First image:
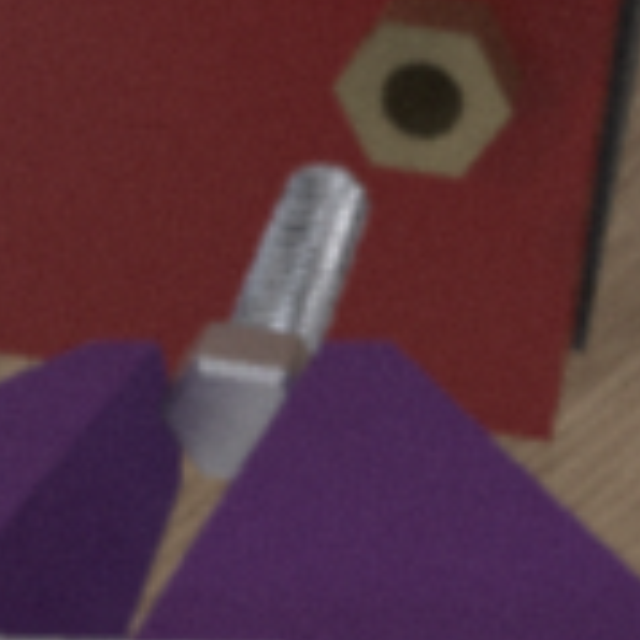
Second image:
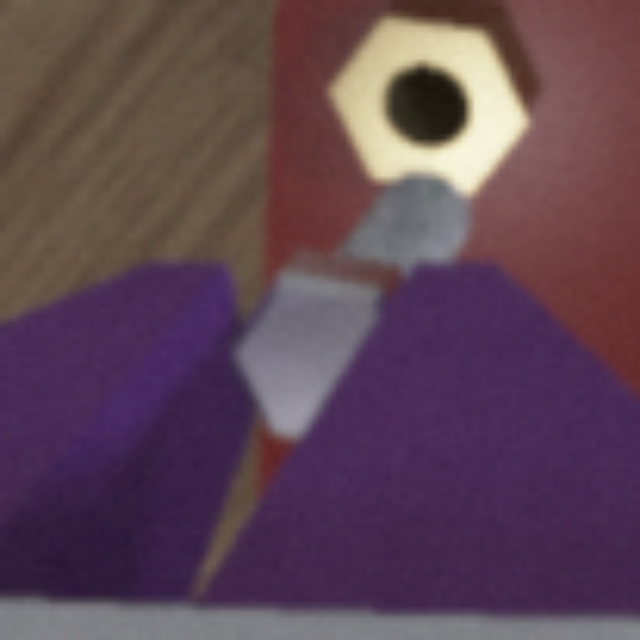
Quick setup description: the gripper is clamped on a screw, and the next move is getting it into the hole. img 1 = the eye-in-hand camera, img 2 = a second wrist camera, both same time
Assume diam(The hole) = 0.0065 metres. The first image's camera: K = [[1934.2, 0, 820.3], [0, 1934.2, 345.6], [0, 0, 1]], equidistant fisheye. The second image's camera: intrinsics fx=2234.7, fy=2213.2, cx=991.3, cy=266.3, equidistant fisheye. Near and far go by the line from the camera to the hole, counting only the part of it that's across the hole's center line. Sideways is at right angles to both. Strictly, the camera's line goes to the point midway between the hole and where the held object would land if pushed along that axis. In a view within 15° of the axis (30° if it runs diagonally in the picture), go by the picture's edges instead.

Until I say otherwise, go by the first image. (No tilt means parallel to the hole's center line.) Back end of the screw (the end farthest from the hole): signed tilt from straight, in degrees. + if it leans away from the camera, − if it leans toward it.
6°
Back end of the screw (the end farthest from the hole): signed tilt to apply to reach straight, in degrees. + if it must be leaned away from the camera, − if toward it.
-6°
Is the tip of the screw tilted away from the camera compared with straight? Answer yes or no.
no
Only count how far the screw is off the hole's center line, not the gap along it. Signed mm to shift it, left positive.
-3 mm
